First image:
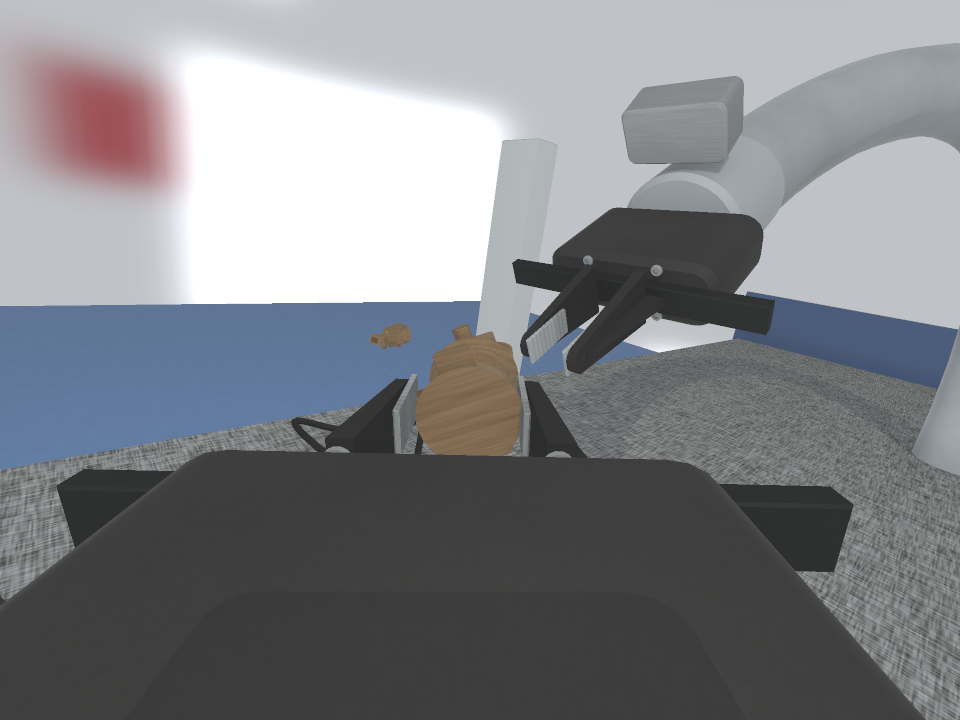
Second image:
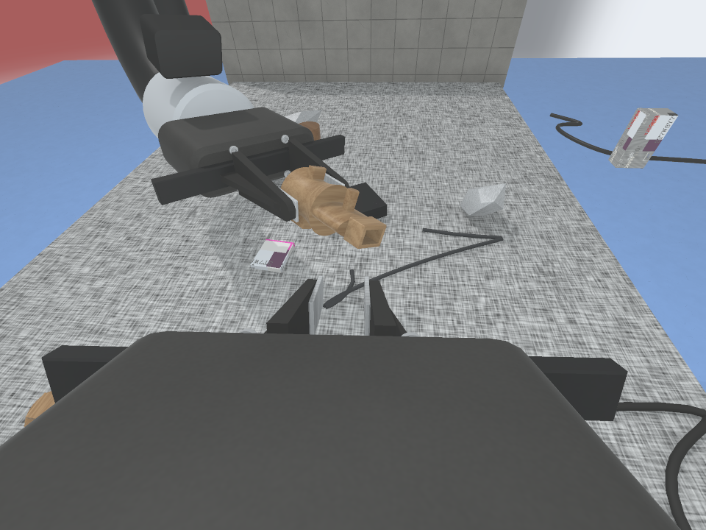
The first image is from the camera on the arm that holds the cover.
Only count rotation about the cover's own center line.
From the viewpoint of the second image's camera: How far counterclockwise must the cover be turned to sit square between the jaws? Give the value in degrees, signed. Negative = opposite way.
19

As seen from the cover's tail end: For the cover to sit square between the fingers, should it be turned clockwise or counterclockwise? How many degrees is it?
clockwise, 19°

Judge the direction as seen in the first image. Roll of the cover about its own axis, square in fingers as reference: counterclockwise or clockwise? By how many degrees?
counterclockwise, 19°

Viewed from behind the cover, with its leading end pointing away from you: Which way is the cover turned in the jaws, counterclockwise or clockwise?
counterclockwise
